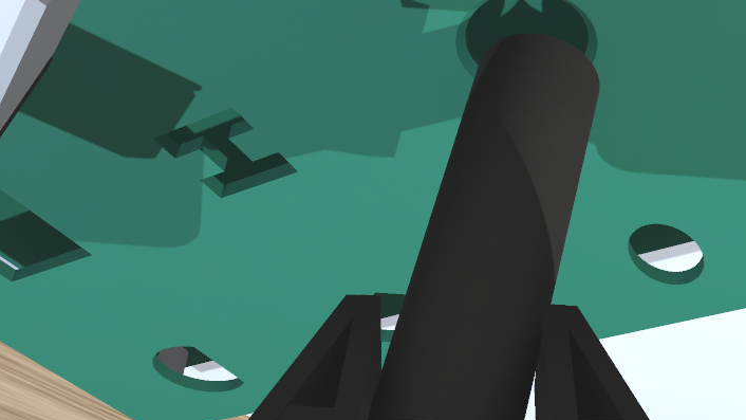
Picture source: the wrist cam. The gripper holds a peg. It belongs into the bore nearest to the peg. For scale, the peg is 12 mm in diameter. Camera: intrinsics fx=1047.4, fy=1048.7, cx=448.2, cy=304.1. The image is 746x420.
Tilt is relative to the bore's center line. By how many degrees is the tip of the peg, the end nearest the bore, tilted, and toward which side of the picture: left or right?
9° to the right
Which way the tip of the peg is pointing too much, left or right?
It points too much to the right.
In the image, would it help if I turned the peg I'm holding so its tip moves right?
No
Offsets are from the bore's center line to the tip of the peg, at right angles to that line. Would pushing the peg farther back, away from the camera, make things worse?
Yes
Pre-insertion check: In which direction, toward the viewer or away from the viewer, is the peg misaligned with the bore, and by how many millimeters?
Away from the viewer, 0.8 mm
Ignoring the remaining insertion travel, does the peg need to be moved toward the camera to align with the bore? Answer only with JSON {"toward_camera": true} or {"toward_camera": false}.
{"toward_camera": true}
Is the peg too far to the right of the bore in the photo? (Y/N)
Y
